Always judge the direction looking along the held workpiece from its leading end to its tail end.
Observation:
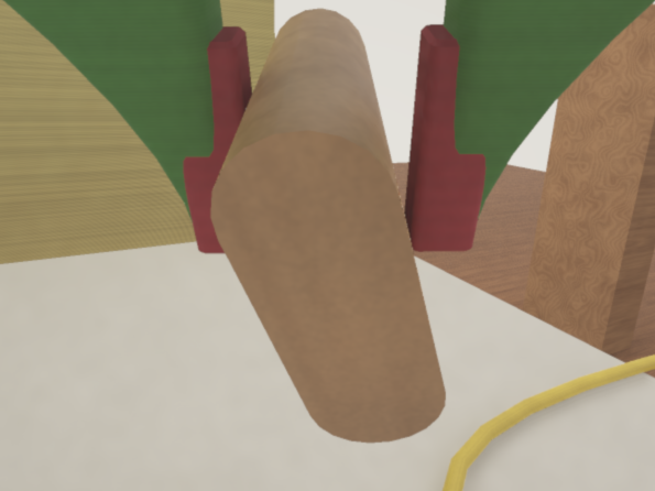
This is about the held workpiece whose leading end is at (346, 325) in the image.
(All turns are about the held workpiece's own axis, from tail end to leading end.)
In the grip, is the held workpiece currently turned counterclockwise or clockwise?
Counterclockwise
